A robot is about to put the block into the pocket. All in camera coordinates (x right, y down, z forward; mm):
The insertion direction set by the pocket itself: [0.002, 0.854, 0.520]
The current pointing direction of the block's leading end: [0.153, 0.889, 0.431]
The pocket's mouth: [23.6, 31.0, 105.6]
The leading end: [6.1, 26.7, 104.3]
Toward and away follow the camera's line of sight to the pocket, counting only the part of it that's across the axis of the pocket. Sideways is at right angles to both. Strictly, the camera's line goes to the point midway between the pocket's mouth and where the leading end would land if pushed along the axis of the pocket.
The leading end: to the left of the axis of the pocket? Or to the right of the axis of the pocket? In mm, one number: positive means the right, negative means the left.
-17.3
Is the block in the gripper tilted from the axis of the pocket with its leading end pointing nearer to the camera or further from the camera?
Nearer
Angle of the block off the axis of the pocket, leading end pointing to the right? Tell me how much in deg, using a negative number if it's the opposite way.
9.6
